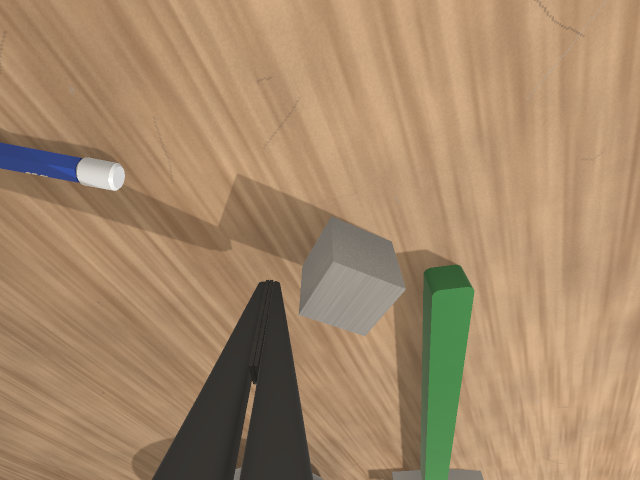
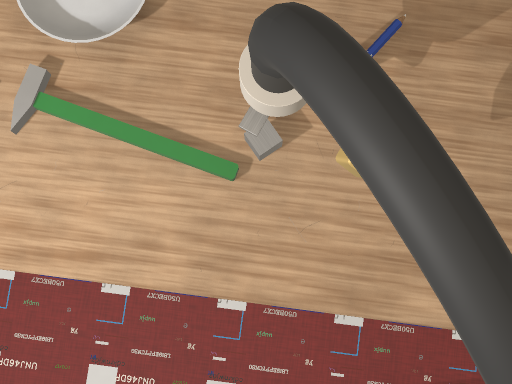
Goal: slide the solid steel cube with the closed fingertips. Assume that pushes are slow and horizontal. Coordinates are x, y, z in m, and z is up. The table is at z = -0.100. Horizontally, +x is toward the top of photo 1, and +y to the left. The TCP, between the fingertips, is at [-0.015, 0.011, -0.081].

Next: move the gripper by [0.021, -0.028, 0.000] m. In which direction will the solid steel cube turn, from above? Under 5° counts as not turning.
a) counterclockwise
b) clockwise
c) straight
b
